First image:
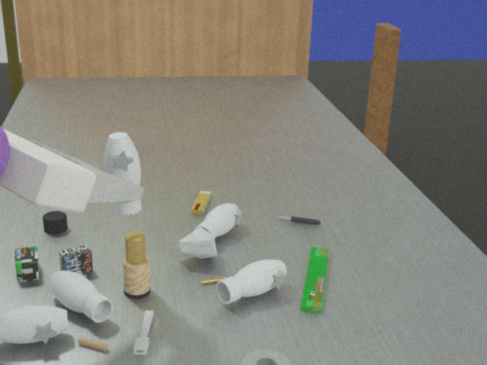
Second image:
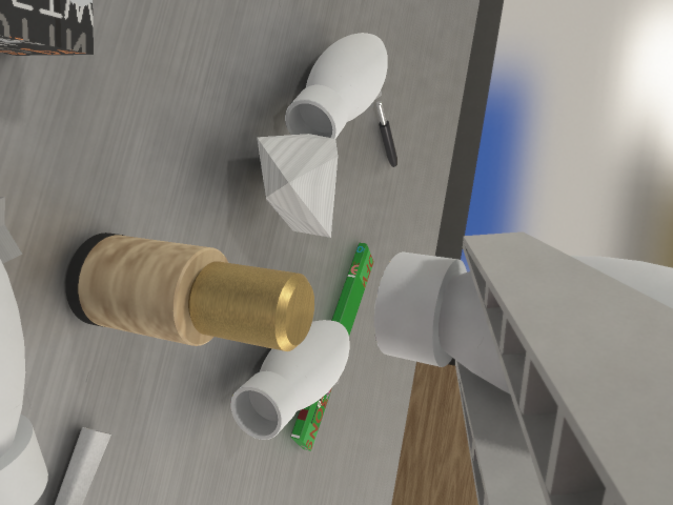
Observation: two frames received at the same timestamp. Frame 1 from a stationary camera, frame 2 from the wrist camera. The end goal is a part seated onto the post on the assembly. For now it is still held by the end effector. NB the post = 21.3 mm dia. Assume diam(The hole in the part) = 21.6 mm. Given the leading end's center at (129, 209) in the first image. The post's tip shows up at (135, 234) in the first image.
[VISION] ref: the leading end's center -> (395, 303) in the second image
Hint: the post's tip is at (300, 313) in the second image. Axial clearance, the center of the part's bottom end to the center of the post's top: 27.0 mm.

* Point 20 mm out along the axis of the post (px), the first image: (134, 217)
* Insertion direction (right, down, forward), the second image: [-0.92, -0.12, 0.38]
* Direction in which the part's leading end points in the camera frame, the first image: [0.05, 0.90, 0.44]
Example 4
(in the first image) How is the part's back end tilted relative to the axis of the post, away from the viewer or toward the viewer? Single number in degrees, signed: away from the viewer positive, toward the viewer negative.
-2
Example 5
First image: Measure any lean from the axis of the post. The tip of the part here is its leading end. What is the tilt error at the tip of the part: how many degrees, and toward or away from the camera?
2° away from the camera
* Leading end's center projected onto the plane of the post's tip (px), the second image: (297, 287)
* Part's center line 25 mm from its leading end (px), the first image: (126, 187)
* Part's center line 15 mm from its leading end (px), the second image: (454, 313)
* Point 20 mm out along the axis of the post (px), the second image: (370, 325)
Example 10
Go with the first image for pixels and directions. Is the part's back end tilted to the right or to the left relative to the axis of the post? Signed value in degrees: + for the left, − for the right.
5
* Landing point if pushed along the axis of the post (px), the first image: (130, 232)
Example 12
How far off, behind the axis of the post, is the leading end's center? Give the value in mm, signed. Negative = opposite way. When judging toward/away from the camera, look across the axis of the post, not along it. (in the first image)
6
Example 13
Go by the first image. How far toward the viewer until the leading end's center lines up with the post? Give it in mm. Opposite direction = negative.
6
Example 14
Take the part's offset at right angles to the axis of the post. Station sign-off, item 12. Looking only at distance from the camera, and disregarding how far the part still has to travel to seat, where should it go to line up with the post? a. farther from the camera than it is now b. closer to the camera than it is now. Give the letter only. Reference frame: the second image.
a
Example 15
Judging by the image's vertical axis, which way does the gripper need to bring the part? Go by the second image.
Down
